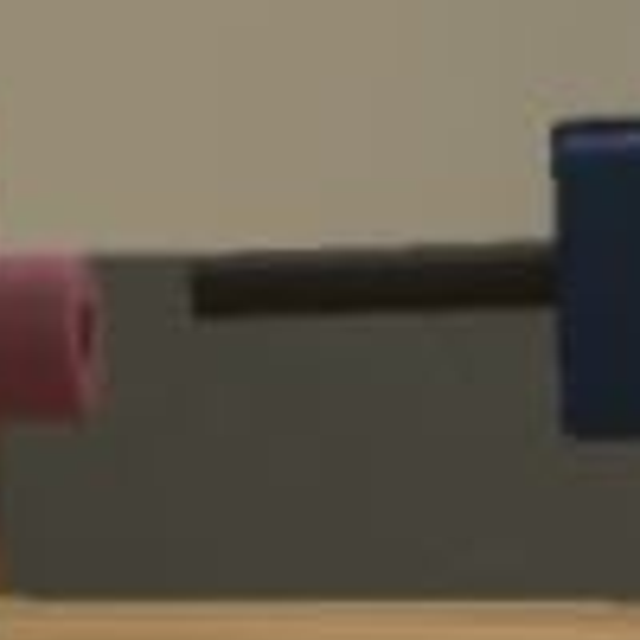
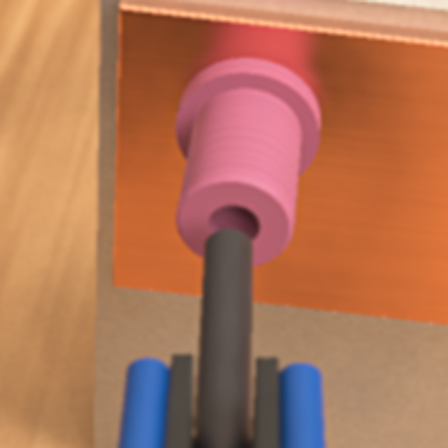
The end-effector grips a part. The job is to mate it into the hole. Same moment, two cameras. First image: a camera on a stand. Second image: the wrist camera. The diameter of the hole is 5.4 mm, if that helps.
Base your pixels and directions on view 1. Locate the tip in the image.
(193, 286)

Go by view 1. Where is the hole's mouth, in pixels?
(86, 336)

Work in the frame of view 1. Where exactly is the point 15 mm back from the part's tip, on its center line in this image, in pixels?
(416, 279)

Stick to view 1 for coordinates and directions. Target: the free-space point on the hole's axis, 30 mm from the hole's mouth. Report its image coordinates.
(530, 328)

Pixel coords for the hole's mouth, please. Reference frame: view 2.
(234, 225)

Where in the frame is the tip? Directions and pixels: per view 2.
(228, 247)

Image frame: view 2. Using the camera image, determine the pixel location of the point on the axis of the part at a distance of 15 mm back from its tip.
(224, 359)

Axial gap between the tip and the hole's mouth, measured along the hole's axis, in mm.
7.6 mm

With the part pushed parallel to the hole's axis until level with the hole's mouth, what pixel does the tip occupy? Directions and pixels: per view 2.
(235, 199)

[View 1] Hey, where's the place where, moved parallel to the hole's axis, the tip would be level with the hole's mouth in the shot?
(84, 289)

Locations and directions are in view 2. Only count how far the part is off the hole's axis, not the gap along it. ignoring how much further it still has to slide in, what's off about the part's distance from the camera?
it's too close

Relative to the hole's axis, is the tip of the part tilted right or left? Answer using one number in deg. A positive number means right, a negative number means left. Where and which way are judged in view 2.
-4.1
